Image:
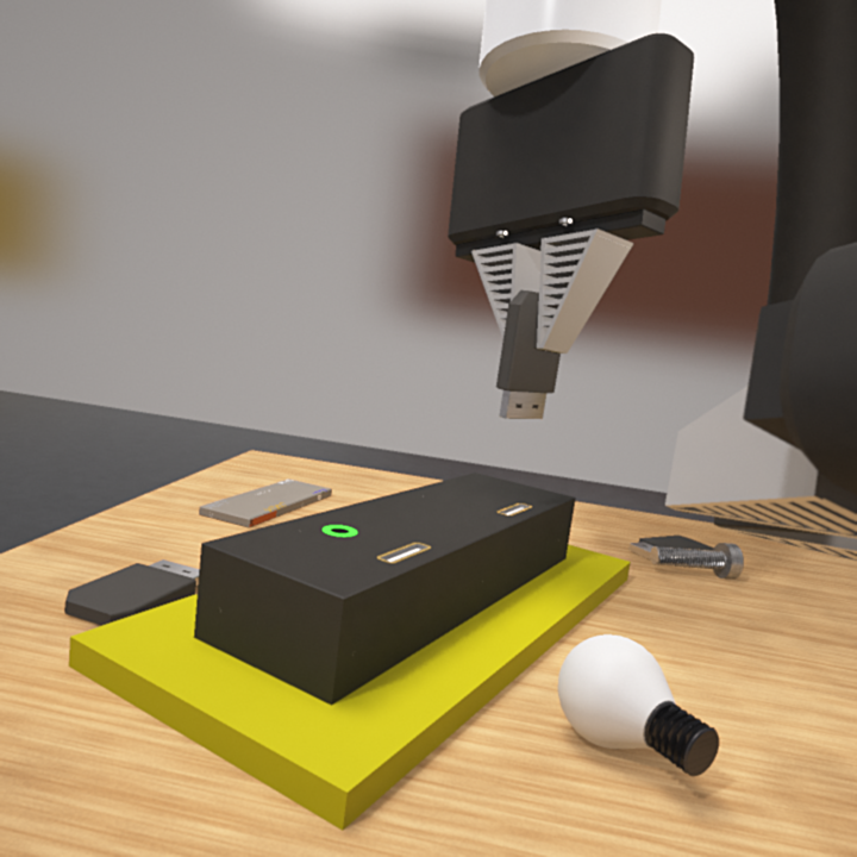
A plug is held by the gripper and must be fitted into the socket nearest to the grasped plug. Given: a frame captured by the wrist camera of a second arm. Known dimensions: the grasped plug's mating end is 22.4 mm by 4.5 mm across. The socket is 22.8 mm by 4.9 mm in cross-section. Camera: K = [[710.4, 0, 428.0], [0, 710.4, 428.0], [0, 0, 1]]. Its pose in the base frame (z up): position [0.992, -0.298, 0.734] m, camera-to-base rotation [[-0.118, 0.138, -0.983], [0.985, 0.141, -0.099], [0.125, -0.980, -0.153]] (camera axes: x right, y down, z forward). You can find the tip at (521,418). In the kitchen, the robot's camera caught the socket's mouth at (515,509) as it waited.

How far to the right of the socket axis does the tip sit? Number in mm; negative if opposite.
-3.1
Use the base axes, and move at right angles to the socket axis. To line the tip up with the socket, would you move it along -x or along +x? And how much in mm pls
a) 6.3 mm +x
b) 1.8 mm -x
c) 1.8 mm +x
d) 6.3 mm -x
d
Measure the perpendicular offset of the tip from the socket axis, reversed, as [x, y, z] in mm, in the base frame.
[-6.3, 3.3, 0.0]
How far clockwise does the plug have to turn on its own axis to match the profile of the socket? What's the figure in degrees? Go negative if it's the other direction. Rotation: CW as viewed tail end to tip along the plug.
-20
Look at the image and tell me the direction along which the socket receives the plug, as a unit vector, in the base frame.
[0.00, 0.00, -1.00]
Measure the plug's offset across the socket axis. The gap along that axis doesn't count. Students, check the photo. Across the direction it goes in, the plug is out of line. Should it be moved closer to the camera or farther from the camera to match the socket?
Farther
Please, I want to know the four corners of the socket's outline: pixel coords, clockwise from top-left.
(498,512), (520,503), (530,506), (509,515)
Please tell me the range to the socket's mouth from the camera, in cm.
31.1 cm
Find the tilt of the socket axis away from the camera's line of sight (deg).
76
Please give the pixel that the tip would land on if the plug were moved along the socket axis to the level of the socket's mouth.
(507,511)
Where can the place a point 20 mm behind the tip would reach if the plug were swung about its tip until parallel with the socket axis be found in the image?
(528,370)
